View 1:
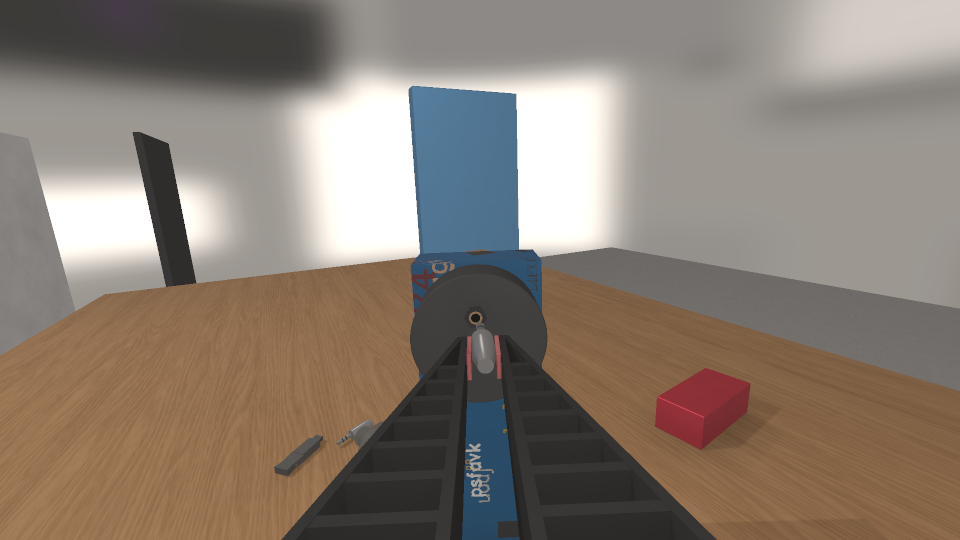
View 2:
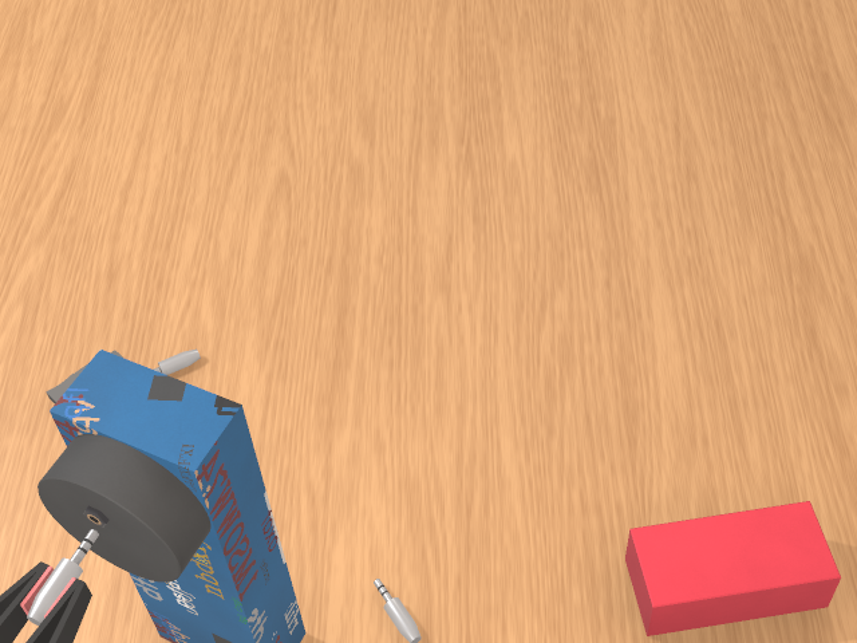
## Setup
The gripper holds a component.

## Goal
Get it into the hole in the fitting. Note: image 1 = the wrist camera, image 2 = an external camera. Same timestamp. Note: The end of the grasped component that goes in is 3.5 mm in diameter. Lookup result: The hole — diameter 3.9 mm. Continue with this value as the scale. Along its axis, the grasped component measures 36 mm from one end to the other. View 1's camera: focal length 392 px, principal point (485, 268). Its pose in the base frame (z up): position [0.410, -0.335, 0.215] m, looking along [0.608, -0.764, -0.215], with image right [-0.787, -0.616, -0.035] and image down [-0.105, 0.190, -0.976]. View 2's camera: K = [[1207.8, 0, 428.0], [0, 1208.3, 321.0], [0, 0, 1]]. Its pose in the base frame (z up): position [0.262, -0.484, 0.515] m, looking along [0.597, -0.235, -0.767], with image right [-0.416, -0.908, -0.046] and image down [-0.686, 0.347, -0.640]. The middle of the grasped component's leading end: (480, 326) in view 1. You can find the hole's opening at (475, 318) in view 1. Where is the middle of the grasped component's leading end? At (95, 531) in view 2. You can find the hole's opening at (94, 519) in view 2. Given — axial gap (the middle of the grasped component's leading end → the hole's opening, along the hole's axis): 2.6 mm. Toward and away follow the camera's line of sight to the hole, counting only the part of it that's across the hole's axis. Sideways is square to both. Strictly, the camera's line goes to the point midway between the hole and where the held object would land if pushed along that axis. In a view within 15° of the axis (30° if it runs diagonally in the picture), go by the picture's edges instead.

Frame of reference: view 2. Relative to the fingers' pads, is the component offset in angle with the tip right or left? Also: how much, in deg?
left, 2°
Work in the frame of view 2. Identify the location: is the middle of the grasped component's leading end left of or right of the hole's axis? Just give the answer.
right
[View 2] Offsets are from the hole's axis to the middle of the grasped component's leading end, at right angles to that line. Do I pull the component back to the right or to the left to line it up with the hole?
left
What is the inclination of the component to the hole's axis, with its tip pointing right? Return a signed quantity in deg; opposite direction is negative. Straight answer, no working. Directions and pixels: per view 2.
-2
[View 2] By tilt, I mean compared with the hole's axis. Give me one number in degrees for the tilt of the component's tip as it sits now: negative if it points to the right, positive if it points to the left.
+2°
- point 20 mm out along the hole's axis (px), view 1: (475, 336)
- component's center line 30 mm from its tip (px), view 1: (484, 358)
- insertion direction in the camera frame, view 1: [-0.02, -0.21, 0.98]
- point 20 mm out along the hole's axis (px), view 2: (58, 567)
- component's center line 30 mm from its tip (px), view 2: (44, 605)
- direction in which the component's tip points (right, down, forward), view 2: [0.40, -0.72, 0.57]
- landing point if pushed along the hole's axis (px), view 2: (100, 525)
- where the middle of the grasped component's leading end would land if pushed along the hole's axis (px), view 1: (480, 323)
